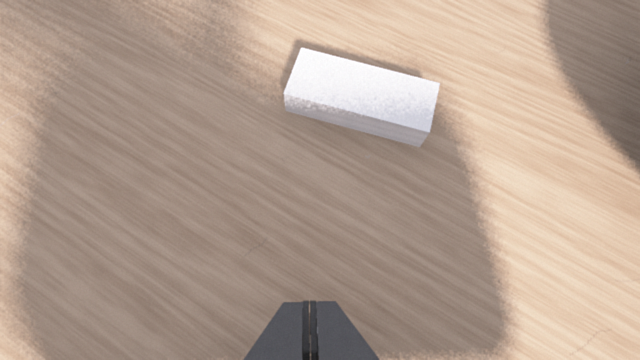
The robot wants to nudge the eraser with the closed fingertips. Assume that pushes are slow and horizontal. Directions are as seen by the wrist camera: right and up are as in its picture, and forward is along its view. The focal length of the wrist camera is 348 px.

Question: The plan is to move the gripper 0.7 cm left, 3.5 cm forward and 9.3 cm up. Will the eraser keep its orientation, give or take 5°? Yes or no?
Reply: No

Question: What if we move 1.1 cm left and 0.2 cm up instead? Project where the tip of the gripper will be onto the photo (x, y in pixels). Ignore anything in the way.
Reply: [275, 309]

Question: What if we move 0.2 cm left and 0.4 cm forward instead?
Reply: [304, 310]

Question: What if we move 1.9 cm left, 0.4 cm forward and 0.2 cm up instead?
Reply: [253, 304]
